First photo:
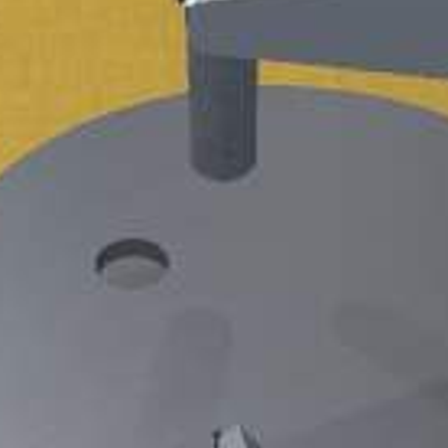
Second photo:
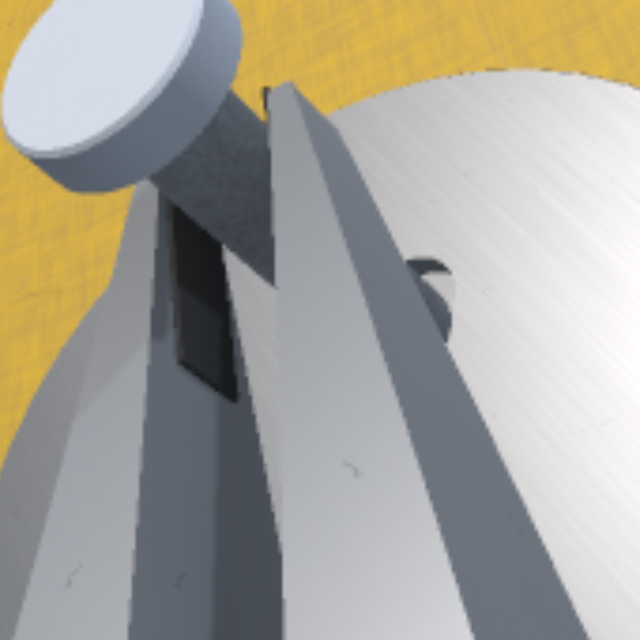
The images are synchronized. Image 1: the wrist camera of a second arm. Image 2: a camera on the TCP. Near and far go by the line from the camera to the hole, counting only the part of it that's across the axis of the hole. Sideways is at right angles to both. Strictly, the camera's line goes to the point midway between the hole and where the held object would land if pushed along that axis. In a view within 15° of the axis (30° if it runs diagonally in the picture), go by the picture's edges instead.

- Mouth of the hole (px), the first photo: (132, 263)
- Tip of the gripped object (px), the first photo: (223, 166)
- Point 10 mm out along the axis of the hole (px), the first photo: (130, 220)
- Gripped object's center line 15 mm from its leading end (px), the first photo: (222, 93)
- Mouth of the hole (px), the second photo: (410, 302)
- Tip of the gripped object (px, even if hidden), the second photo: (413, 339)
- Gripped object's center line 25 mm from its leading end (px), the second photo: (292, 229)
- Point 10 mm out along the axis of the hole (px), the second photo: (371, 266)
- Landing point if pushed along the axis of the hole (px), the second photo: (474, 392)
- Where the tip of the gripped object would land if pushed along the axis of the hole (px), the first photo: (222, 234)
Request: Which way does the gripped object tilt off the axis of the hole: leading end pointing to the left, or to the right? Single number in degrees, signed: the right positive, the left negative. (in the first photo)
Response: +1
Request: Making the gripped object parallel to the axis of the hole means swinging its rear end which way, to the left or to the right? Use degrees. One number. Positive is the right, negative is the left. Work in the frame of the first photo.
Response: +1
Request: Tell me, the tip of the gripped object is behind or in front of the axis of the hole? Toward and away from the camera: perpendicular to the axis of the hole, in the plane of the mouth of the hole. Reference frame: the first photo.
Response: Behind
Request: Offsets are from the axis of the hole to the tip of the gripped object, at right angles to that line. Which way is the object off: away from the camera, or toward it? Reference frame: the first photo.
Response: away
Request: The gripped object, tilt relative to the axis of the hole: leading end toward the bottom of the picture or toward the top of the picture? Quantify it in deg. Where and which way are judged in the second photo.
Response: Down, 1°
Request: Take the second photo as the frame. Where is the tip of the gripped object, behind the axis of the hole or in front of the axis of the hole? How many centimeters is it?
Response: In front, 1.71 cm
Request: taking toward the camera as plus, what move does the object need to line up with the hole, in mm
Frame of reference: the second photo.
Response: -17.1 mm
